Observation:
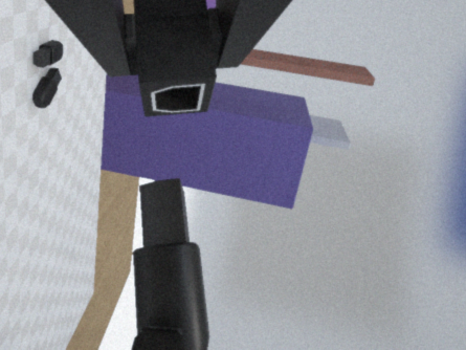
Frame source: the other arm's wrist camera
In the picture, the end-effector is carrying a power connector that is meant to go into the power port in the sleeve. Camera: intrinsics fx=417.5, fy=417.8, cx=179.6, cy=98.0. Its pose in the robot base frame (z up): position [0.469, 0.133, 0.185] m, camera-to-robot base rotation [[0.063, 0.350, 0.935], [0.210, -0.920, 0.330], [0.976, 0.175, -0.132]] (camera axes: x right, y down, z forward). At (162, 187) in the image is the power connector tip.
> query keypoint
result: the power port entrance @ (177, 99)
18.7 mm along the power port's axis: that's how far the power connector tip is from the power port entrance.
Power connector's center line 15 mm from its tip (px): (167, 251)
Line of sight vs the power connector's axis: 77°
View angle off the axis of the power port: 69°
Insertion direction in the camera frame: [-0.09, -0.93, 0.35]
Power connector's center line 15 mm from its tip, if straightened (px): (167, 252)
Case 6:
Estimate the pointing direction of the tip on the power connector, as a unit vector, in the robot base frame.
[0.06, 0.95, -0.31]
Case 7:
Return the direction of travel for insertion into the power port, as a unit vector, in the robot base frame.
[0.00, 0.95, -0.30]
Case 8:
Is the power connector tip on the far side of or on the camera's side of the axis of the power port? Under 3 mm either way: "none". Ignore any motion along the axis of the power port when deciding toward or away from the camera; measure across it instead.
Far side
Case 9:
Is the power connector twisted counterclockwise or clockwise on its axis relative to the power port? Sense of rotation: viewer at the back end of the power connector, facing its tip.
Counterclockwise
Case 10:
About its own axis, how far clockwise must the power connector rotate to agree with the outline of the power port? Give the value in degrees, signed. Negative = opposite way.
6
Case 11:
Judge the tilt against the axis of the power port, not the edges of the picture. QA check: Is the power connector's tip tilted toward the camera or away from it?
The tip is tilted 4° away from the camera.
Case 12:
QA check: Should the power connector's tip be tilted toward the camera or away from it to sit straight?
The tip should be tilted 4° toward the camera.
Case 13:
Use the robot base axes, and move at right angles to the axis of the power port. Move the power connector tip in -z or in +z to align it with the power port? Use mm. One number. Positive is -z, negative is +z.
-5.8
